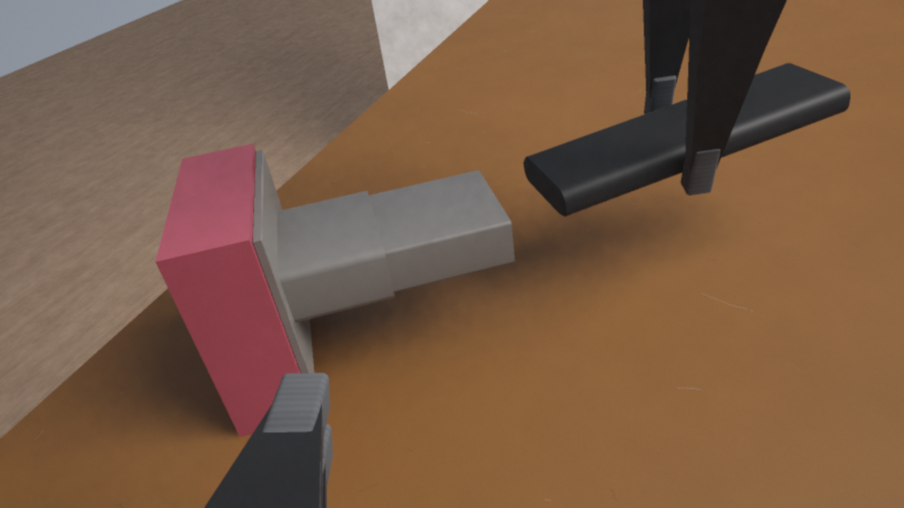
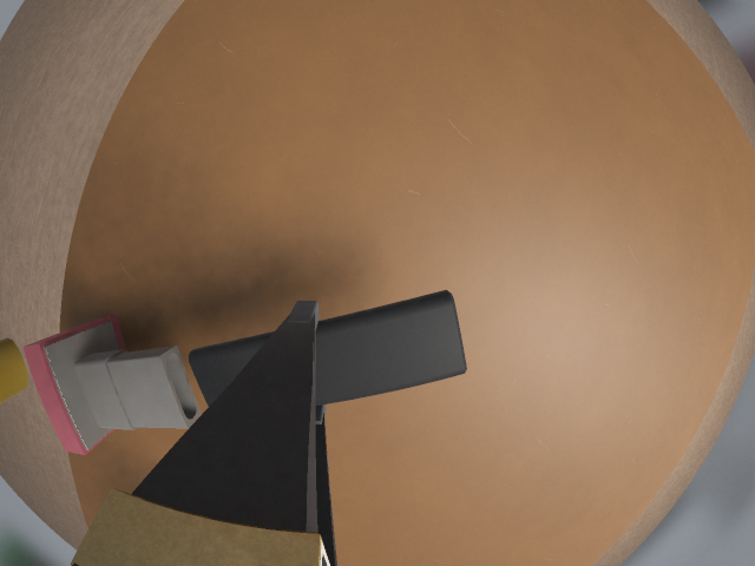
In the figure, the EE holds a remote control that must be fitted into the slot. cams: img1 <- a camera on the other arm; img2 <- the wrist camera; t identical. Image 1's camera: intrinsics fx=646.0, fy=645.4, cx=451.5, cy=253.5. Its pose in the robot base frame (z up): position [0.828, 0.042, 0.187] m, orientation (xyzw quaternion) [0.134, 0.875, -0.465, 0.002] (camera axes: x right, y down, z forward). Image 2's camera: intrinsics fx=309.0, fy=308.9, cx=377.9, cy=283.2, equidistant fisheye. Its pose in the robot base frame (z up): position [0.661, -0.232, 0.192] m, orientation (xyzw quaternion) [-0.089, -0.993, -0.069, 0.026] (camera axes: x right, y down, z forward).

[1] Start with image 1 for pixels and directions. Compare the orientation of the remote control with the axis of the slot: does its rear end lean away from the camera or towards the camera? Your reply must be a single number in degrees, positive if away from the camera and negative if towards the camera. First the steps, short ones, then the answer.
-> Tip at [541, 186]
50 mm back along its center line: [651, 146]
If it were straight, that would be at [656, 159]
The difference has a component of 1.0 px away from the camera
At about 1.11 px/mm, that's 1.0 / 1.11 = 0.9 mm
Its rear end leans asin(0.9 / 50) = 1° that way, so its tip points towards the camera
Answer: +1

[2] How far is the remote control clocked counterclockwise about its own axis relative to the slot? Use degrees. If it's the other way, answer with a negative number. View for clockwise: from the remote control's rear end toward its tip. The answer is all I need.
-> +1

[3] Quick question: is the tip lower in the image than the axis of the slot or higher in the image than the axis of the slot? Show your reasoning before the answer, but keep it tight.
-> Tip at [541, 186], slot at [495, 213]
Gap along the axis ≈ 20.9 mm
Pushed straight in, it lands at [492, 198]
Its miss has a component of 16.0 px up in the image
Scale that way ≈ 2.49 px/mm
Offset = 16.0 / 2.49 = 6.4 mm
Answer: Higher

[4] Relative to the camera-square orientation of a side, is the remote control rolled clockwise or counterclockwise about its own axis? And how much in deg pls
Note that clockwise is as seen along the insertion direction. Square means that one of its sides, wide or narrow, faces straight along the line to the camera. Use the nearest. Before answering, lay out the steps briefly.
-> Across its tip, its midline runs from [540, 175] to [543, 197]
Square to the camera, that would run from [537, 174] to [546, 198]
So it's rolled about 34° counterclockwise
Answer: Counterclockwise, 34 degrees

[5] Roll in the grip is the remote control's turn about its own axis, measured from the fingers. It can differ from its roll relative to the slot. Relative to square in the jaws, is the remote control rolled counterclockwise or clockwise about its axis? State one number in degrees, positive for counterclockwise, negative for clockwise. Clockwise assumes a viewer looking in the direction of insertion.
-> -10
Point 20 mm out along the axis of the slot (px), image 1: [542, 202]
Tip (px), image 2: [204, 384]
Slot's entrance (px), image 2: [181, 387]
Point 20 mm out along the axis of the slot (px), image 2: [209, 384]
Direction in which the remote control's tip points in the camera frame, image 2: [-0.97, 0.24, 0.06]
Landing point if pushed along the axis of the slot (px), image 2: [175, 386]

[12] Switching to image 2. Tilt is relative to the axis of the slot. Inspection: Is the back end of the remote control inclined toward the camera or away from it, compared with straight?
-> The back end is inclined 6° toward the camera.

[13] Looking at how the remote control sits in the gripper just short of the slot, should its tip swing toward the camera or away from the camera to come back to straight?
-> Its tip should swing 6° toward the camera.
